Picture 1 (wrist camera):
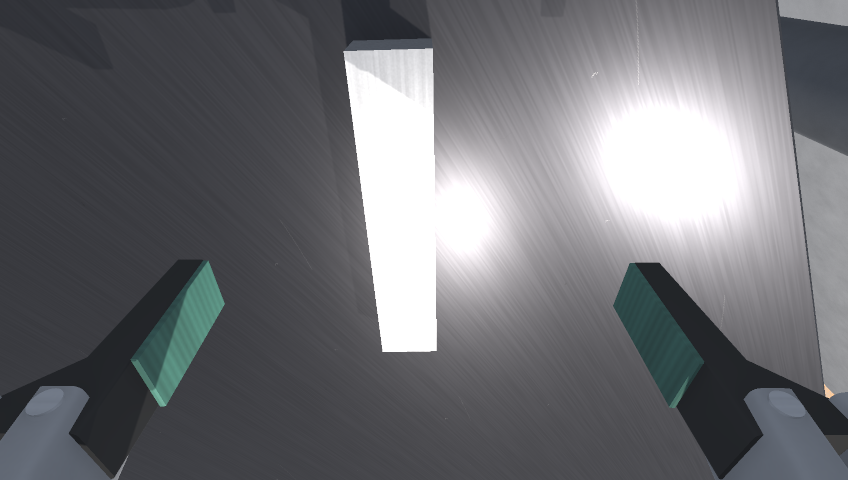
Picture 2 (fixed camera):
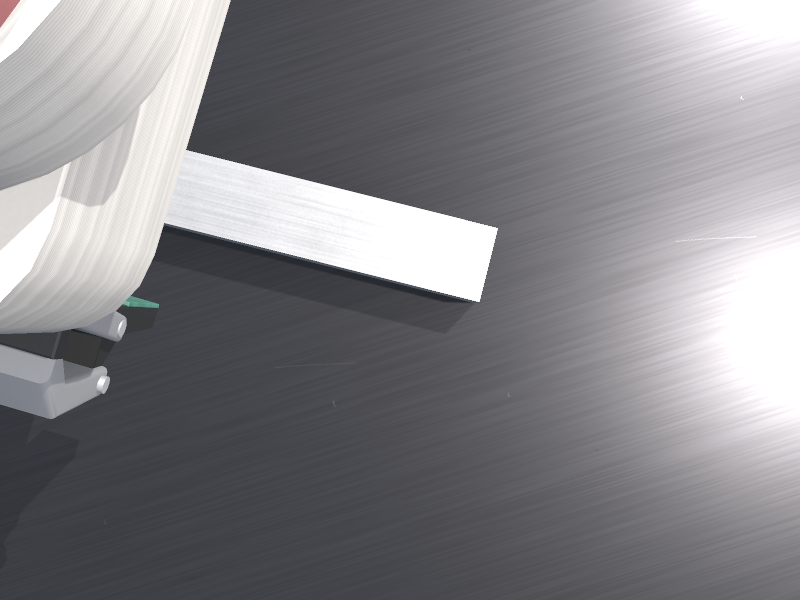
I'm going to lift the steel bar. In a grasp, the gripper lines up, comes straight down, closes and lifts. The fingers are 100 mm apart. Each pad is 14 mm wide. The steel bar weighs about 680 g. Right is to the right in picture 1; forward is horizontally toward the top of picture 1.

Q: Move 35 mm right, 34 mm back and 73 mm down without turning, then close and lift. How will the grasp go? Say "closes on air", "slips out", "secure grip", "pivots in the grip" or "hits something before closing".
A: hits something before closing

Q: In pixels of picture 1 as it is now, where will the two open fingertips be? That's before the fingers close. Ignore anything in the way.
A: (386, 233) and (609, 234)
